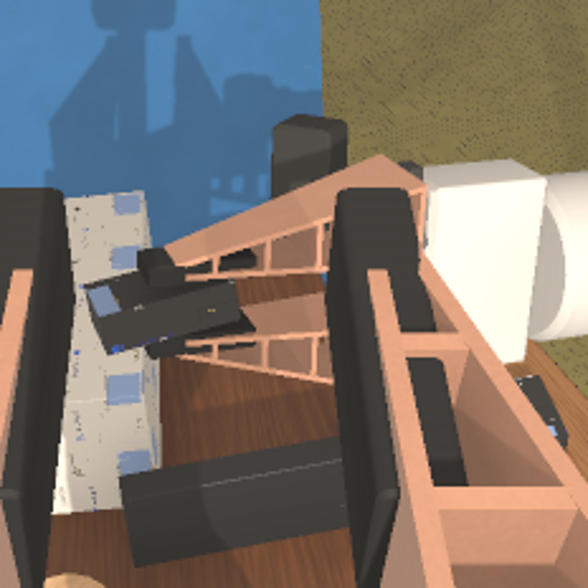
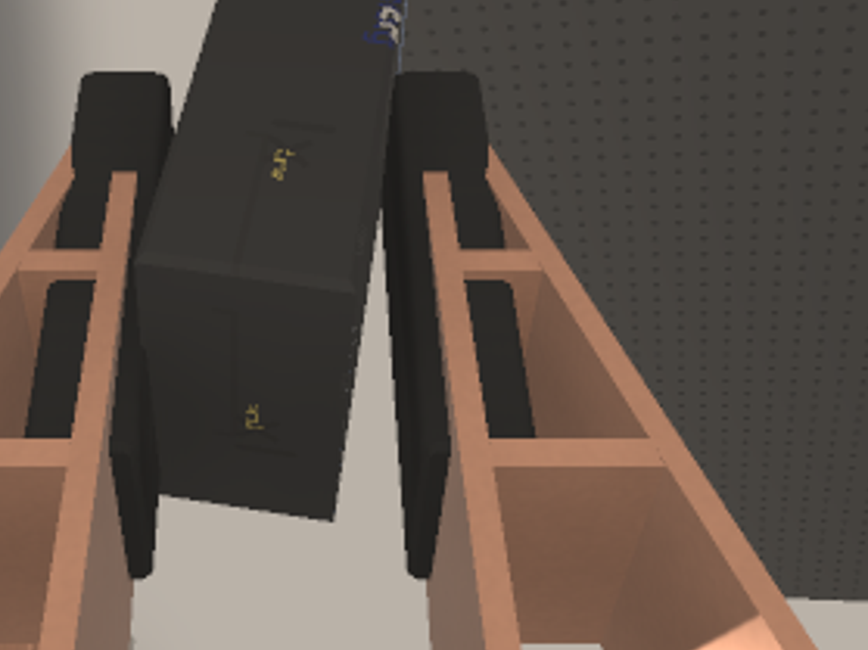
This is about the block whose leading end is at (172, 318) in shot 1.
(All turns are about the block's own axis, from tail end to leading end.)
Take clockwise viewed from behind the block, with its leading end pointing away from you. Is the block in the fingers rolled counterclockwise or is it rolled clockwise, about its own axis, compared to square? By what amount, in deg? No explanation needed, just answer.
Clockwise, 9 degrees

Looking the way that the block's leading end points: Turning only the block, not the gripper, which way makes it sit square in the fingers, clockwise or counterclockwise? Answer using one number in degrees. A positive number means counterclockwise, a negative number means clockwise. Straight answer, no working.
9

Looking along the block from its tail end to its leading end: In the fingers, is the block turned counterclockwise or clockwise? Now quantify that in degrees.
Clockwise, 9 degrees

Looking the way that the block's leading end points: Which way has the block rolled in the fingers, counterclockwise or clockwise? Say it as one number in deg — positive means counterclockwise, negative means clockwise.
-9
